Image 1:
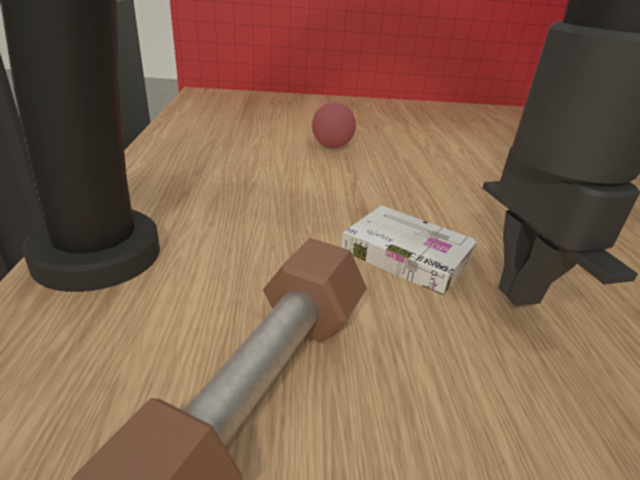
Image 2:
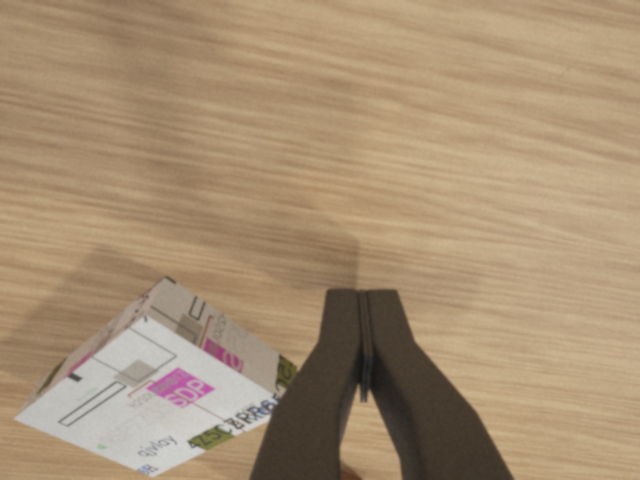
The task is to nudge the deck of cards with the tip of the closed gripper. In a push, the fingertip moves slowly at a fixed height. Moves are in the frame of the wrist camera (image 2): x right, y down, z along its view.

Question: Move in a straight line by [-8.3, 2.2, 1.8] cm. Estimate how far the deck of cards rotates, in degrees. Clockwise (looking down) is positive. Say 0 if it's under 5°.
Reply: -29

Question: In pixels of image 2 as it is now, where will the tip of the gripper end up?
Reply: [122, 365]

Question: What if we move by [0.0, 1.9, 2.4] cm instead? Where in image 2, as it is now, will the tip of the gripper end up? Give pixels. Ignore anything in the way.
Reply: [353, 352]

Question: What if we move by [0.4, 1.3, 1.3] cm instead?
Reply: [367, 343]
